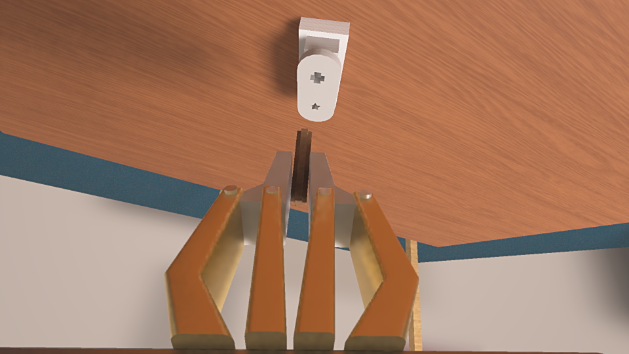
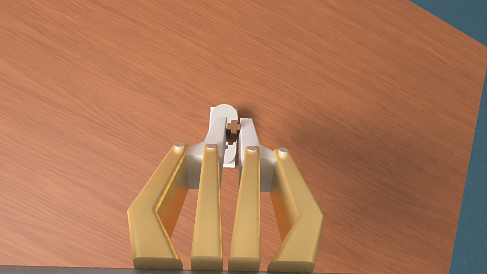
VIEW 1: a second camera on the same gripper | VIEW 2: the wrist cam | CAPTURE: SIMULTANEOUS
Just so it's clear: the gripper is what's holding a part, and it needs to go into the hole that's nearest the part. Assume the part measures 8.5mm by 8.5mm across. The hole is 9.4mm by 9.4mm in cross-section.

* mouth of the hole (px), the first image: (317, 78)
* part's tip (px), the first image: (304, 132)
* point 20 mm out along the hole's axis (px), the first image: (313, 101)
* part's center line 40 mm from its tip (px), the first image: (298, 197)
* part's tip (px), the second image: (230, 140)
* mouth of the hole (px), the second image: (223, 146)
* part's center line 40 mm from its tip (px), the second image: (233, 127)
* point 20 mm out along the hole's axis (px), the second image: (225, 143)
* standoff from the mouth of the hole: 4.36 cm
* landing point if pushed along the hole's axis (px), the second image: (226, 147)
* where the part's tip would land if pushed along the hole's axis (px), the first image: (313, 76)

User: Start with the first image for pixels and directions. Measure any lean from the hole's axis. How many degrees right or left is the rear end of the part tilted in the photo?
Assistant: 3° right.

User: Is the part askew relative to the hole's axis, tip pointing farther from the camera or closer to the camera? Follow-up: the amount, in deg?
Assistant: closer, 1°
